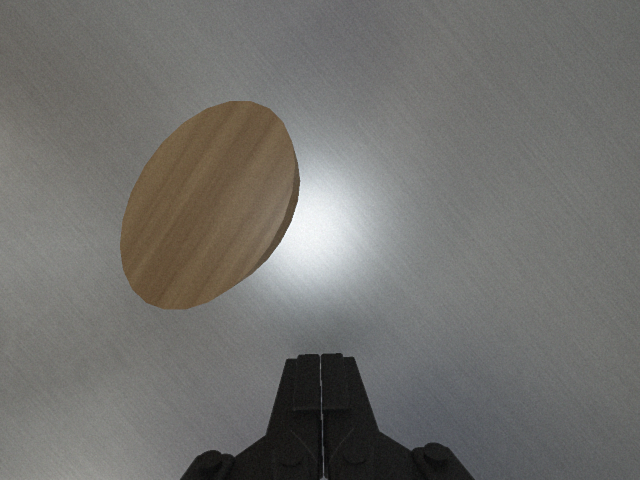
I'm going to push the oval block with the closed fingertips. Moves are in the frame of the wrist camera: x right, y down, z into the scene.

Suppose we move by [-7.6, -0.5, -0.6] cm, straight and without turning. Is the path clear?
Yes.

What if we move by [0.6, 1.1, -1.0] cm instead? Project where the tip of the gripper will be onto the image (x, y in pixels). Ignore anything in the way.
[342, 434]
